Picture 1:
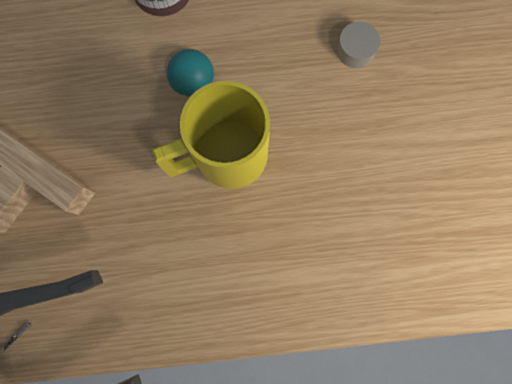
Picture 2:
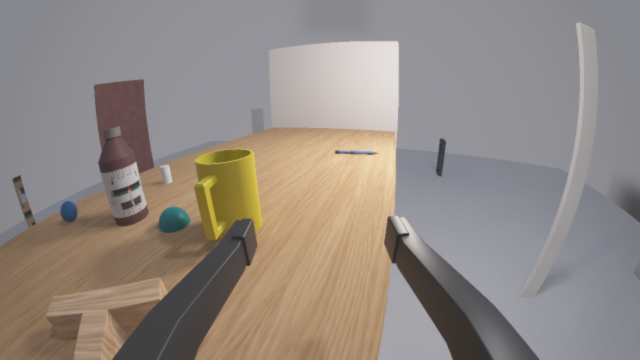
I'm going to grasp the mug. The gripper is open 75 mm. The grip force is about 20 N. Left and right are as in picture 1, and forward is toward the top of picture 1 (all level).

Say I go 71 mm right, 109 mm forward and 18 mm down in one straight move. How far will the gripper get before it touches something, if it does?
About 111 mm
